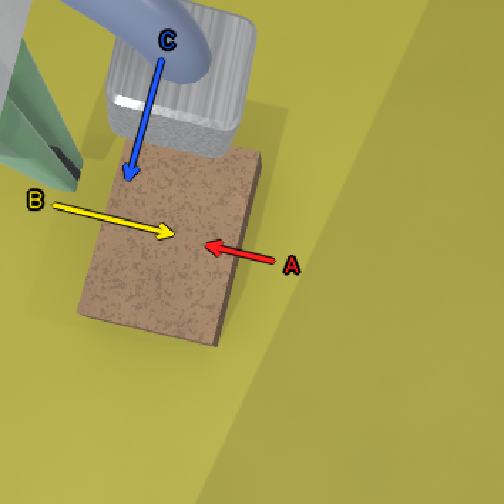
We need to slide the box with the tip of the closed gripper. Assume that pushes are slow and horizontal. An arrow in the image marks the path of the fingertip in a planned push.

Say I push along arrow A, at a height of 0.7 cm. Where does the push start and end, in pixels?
From (272, 261) to (208, 245)

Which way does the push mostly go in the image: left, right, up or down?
left

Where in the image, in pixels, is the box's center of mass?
(174, 235)

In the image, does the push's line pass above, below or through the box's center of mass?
Through it

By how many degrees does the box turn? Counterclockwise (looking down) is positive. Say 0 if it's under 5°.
0
